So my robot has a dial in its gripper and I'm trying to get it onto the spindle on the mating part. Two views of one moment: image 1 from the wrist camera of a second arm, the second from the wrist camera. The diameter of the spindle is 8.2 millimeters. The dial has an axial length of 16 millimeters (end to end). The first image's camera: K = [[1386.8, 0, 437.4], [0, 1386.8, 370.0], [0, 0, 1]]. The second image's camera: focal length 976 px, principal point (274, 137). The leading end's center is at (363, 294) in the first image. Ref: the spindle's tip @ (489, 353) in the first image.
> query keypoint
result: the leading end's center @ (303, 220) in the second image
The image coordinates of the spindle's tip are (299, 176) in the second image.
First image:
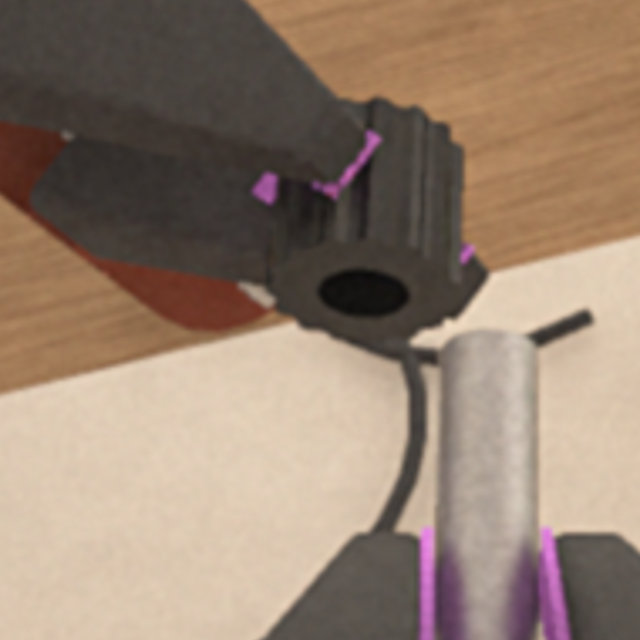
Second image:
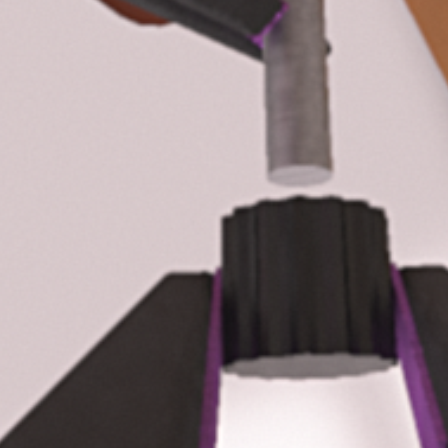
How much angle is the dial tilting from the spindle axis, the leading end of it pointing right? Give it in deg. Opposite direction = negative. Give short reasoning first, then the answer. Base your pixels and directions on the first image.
Leading end at (363, 294)
10 mm back along its center line: (369, 204)
If it were straight, that would be at (369, 204)
The difference has a component of 0.4 px left
At about 10.63 px/mm, that's 0.4 / 10.63 = 0.0 mm
Its back end leans asin(0.0 / 10) = 0° that way
So: 0

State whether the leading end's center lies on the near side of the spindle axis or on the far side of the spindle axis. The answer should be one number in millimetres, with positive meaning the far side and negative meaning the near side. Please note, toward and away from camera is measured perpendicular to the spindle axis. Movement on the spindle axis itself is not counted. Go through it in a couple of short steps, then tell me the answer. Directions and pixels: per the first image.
The first image: leading end at (363, 294), spindle at (489, 353)
The second image: leading end at (303, 220), spindle at (299, 176)
Let g be the gap along the axis, d the offset away from the first image's camera, and s the offset to the right in the first image
s ≈ -11.1 mm
In the first image it looks 5.3 mm out along the axis: 0.87 g - 0.5 d - 0.03 s = 5.3
In the second image it looks 0.3 mm across the axis (right is positive): 0.89 d + 0.46 s = 0.3
Solving: g = 9.2 mm, d = 6.1 mm
So: 6.1
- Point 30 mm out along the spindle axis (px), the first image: (492, 77)
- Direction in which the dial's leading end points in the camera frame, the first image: [-0.03, 0.87, -0.49]
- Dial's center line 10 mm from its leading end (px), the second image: (307, 313)
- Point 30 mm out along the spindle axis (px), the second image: (309, 432)
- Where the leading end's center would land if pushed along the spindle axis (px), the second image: (300, 139)
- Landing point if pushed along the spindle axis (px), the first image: (357, 383)

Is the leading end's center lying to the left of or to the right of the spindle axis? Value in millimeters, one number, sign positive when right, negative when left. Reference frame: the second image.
0.3

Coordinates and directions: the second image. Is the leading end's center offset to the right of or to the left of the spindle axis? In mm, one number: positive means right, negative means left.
0.3

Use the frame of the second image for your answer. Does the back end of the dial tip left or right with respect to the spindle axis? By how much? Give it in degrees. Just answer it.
0°
